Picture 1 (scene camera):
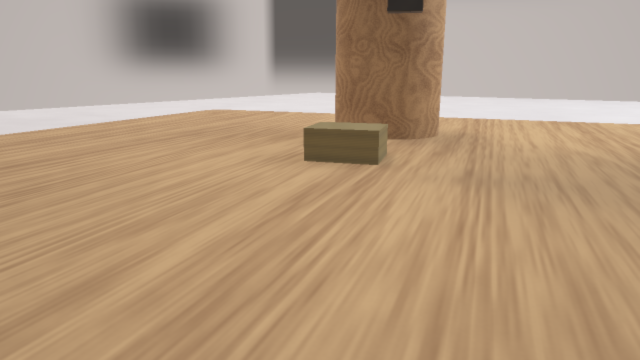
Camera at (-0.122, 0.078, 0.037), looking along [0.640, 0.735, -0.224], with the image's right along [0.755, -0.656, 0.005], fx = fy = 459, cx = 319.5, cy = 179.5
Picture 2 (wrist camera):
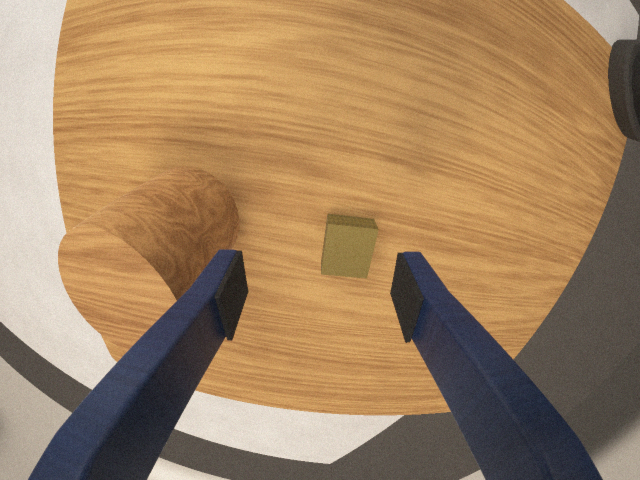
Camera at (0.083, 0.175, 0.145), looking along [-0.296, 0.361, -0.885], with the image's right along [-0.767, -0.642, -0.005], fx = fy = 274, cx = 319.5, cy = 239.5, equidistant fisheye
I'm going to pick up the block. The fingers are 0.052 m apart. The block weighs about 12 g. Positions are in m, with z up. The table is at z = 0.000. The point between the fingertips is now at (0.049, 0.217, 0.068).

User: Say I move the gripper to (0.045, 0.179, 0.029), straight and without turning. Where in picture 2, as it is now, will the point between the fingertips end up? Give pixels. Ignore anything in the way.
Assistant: (381, 171)

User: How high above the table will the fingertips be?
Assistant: 0.029 m

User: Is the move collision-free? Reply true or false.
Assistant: true

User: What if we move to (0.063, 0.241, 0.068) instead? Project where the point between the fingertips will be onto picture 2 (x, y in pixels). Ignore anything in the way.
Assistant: (248, 294)

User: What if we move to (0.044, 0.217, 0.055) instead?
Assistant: (329, 261)

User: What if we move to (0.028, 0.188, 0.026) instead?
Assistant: (392, 207)

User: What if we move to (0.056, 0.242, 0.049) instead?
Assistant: (269, 276)

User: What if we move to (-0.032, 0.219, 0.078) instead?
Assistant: (446, 375)

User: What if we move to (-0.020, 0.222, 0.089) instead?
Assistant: (435, 390)

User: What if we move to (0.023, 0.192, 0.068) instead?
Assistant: (419, 266)

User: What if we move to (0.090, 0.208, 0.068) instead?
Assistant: (234, 180)
